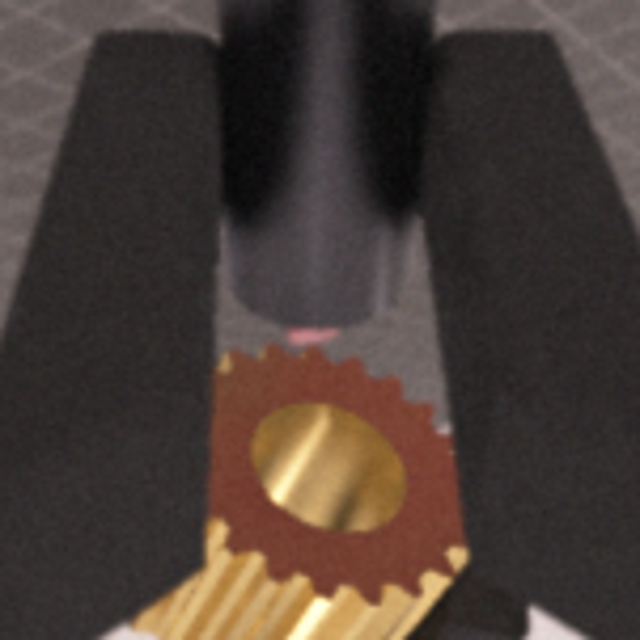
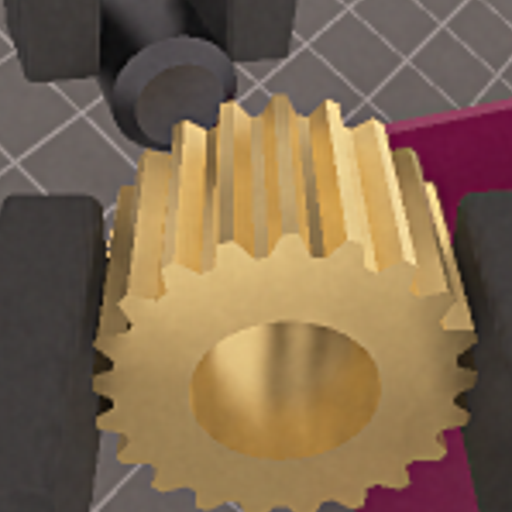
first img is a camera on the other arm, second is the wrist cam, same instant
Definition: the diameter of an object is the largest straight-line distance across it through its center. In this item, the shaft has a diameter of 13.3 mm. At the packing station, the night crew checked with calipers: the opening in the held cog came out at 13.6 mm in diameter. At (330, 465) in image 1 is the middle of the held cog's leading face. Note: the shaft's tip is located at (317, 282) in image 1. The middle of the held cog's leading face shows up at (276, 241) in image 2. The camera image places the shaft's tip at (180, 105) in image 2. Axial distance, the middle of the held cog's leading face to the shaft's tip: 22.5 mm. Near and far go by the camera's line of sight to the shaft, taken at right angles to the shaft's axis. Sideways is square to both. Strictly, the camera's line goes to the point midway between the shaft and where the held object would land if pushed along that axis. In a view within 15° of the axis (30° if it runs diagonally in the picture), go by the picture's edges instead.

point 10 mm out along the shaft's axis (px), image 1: (313, 373)
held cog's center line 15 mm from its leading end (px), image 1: (269, 560)
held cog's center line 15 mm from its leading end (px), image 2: (283, 360)
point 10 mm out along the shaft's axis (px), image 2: (211, 159)
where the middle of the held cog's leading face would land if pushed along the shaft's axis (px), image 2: (197, 107)
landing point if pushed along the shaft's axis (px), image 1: (341, 278)
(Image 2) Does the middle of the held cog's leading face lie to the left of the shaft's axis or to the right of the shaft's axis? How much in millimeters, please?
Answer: right, 1.3 mm
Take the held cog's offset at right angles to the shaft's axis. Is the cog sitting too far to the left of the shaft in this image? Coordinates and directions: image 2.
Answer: No
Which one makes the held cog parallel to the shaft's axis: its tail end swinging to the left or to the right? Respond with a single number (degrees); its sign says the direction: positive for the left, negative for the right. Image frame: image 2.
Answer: -16
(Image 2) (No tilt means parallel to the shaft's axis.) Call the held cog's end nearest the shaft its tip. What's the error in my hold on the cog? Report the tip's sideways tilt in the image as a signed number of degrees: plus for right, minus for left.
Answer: 16°
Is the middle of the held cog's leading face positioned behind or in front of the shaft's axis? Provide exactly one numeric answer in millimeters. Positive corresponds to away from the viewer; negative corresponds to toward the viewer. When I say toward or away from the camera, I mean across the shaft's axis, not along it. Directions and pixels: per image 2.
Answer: +1.2
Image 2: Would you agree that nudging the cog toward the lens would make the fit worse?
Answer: No
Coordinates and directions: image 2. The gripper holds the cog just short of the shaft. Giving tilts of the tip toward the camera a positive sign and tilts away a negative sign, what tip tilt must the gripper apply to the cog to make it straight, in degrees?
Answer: +11°
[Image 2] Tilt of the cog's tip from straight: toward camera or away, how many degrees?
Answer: Away, 11°
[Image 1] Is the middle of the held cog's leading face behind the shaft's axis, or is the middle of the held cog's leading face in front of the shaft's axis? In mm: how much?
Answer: behind, 0.6 mm
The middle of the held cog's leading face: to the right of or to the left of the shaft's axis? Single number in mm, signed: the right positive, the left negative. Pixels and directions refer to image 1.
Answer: +1.7
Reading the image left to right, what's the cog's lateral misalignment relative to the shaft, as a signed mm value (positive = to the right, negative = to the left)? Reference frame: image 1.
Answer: +1.7 mm
